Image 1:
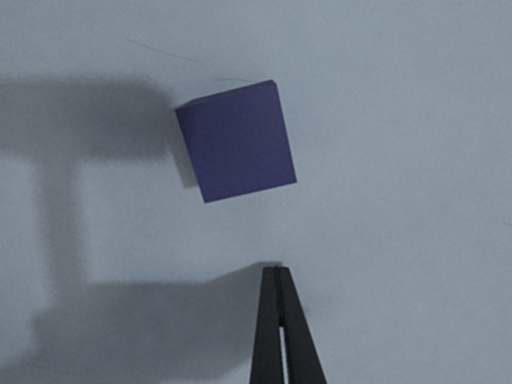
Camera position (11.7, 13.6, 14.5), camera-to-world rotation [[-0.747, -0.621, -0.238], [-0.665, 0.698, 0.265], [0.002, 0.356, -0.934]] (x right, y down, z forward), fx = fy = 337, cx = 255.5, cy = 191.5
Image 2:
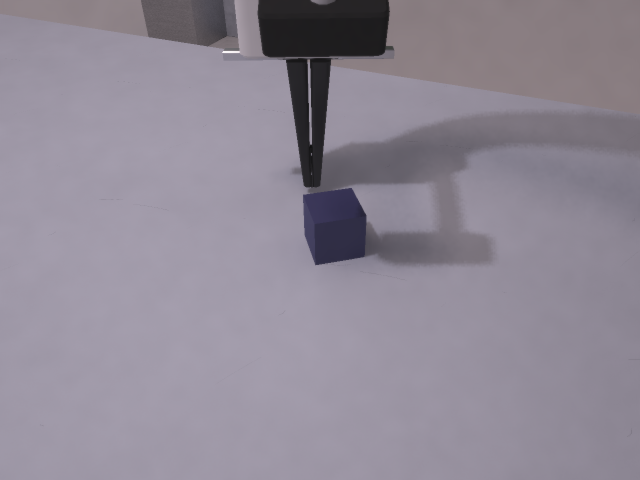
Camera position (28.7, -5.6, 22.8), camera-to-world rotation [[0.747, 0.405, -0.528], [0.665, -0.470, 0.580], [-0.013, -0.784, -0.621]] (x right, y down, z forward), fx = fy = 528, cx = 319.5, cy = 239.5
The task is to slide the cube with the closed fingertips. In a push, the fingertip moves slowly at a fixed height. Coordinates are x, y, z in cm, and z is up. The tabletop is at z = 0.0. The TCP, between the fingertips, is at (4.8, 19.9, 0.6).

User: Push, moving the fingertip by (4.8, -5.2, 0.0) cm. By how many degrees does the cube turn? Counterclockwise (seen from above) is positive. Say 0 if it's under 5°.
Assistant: 33

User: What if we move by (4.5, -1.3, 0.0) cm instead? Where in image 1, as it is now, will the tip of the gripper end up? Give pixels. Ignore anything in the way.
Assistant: (220, 194)

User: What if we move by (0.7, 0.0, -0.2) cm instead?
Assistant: (265, 260)

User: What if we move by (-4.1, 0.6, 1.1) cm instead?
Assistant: (330, 337)
